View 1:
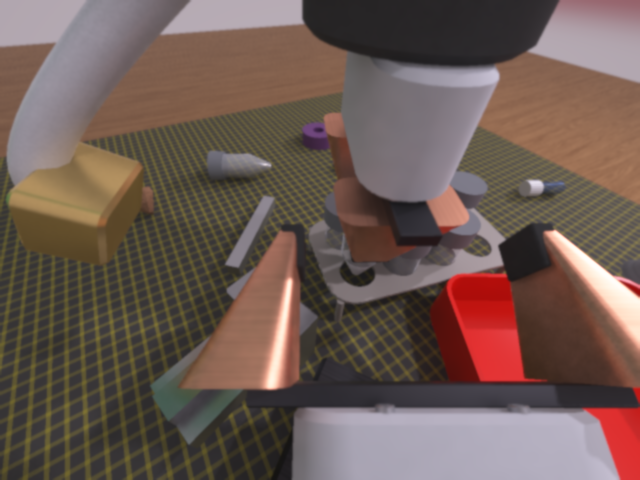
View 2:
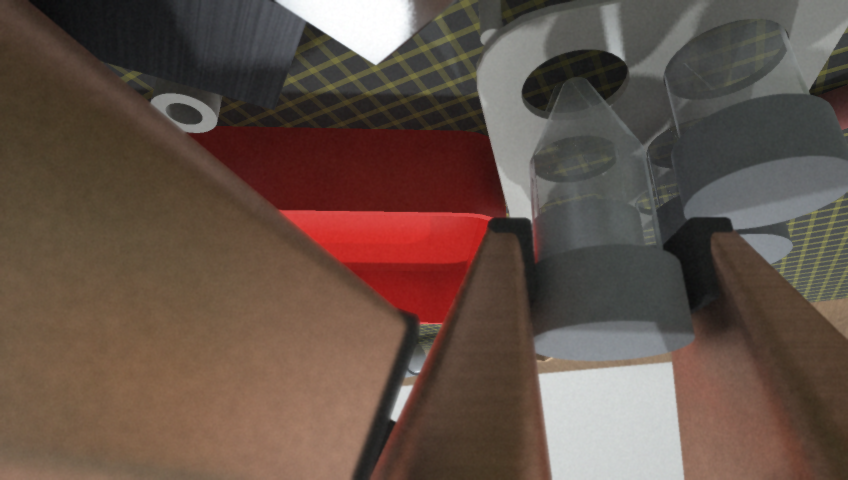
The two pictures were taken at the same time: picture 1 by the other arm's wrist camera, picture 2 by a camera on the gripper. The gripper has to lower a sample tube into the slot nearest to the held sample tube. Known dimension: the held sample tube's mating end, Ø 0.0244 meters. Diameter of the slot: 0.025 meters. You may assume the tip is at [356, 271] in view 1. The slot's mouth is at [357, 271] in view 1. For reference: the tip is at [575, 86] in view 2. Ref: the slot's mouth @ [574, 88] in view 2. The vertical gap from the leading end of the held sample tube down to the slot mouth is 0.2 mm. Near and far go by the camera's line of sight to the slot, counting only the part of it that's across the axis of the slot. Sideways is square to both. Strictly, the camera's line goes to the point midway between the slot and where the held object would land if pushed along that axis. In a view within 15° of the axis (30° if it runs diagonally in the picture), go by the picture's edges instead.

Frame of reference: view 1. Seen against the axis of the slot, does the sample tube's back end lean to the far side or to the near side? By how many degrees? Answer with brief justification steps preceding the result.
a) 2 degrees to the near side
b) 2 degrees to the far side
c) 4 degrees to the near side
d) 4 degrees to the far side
If it were straight, the sample tube would be seen about 37° from end-on
It's seen about 35° from end-on
Its back end leans 37 - 35 = 2° to the near side, so its tip points to the far side
So: a
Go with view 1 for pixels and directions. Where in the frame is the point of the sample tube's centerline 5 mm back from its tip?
[357, 267]
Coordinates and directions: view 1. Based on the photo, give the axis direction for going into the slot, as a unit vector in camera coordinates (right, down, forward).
[-0.04, 0.68, 0.73]
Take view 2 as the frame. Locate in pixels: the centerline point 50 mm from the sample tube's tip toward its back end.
[600, 284]
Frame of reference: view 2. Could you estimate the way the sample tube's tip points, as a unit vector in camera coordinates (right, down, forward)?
[0.03, -0.90, 0.43]
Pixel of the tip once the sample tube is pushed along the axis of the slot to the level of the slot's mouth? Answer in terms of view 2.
[575, 85]
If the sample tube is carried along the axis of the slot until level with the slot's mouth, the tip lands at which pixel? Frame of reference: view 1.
[356, 271]
